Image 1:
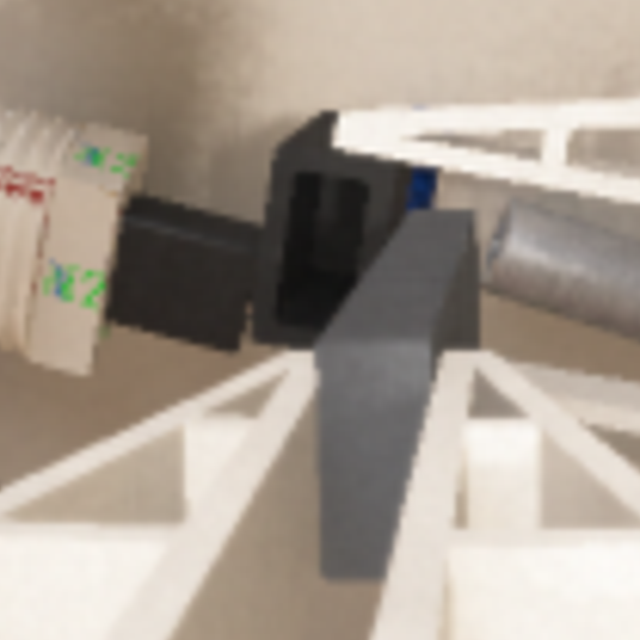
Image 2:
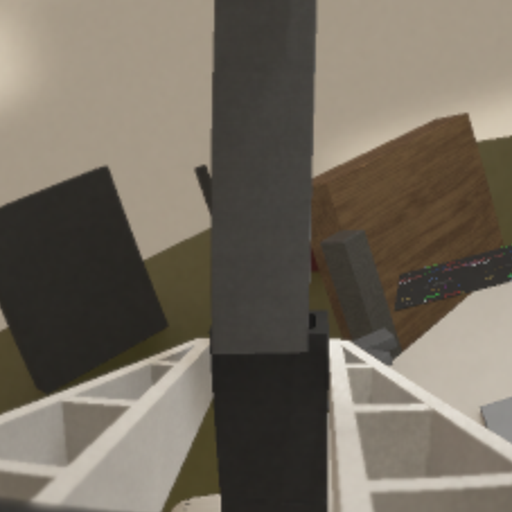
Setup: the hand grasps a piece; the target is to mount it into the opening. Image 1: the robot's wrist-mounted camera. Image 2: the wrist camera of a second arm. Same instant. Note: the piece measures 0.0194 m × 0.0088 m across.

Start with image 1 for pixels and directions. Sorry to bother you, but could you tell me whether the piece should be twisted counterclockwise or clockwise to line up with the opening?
Clockwise
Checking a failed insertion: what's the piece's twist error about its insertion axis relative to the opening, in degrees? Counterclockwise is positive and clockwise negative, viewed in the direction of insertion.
9°
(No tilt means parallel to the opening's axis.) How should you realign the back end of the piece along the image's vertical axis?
Tilt it down
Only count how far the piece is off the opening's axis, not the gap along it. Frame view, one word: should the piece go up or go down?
up
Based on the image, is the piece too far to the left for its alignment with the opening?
No
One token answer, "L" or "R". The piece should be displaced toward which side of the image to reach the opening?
L
